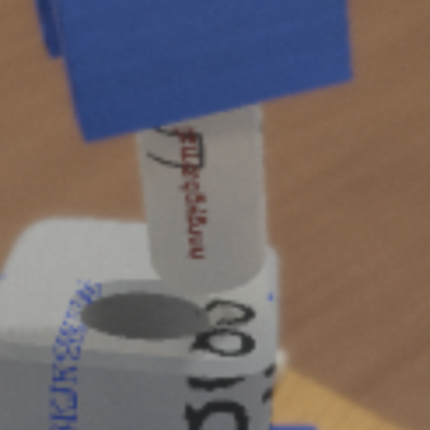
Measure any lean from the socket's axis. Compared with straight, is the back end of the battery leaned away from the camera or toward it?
Toward the camera
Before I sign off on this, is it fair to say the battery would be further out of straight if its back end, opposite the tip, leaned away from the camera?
No
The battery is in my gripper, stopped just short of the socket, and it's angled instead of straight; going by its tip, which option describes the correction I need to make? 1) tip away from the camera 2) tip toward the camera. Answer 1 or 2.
2
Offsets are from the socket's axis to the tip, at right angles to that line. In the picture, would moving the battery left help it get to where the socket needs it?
Yes
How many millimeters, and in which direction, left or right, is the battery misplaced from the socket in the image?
5 mm, right
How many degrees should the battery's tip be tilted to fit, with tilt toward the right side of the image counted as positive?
-7°
